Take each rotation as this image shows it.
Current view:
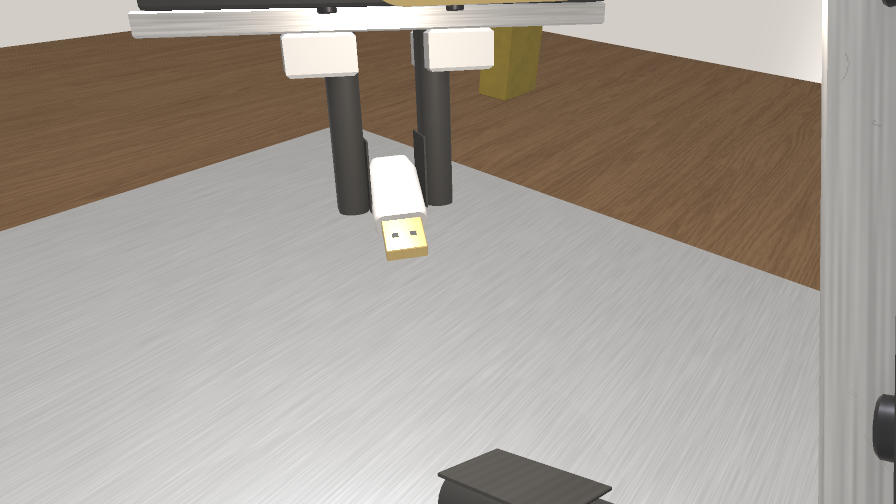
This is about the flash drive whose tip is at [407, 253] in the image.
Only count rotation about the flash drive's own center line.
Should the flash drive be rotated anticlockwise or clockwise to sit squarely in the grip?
Clockwise
